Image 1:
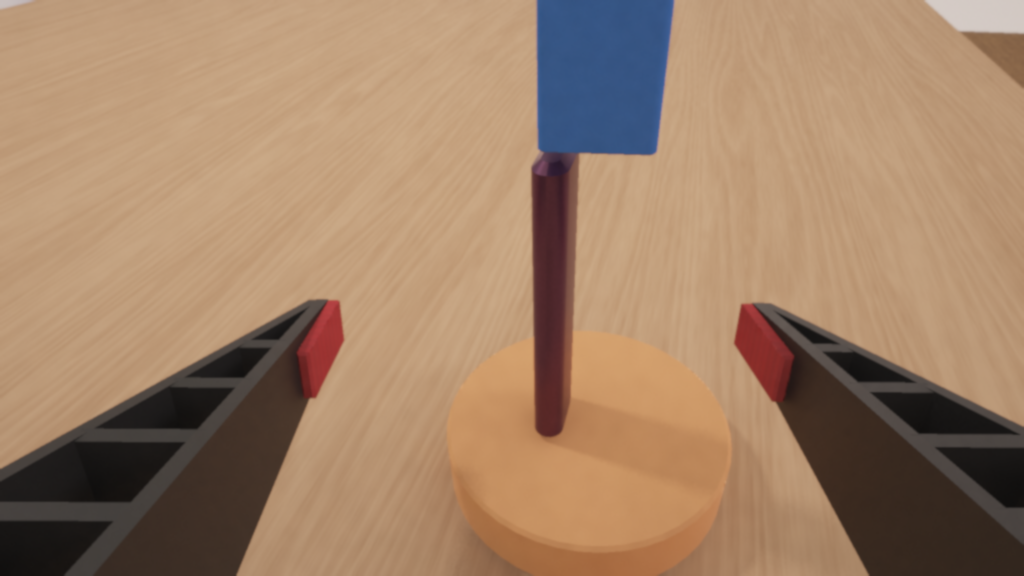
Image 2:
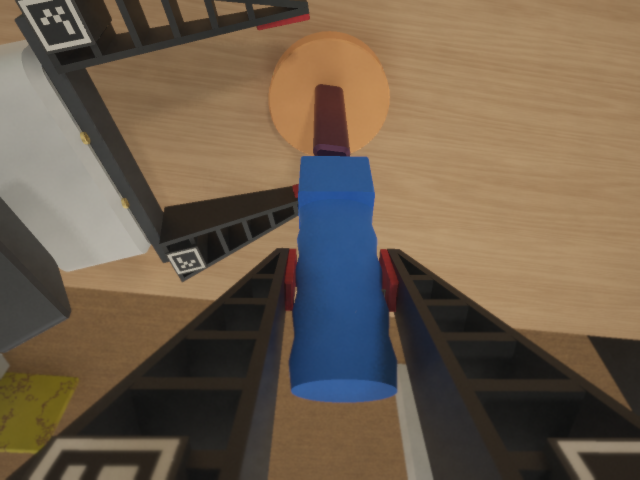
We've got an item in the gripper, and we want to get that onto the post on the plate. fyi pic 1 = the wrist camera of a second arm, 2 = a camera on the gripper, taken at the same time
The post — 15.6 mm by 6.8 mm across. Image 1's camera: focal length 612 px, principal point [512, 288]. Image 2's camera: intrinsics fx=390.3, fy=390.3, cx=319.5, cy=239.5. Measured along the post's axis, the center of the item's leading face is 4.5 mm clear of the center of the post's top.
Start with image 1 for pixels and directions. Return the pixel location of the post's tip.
[556, 147]

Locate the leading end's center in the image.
[598, 121]

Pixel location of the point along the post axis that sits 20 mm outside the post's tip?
[557, 26]

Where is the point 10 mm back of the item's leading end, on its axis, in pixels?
[602, 61]

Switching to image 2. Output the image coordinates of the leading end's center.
[334, 175]

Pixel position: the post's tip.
[331, 154]

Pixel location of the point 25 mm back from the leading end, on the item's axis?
[335, 212]

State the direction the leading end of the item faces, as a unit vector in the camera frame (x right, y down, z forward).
[0.00, -0.67, 0.75]

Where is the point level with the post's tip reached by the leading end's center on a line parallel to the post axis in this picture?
[333, 169]

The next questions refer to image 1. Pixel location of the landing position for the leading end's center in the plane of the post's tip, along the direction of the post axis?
[597, 146]

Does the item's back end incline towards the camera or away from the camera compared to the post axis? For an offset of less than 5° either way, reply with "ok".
ok

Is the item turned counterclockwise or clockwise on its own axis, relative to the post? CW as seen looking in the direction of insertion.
counterclockwise

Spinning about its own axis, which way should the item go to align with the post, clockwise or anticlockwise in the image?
It should go clockwise.

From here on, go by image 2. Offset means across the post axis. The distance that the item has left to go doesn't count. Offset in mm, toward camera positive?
-7.2 mm

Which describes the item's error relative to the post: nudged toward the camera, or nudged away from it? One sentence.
It's nudged away from the camera.
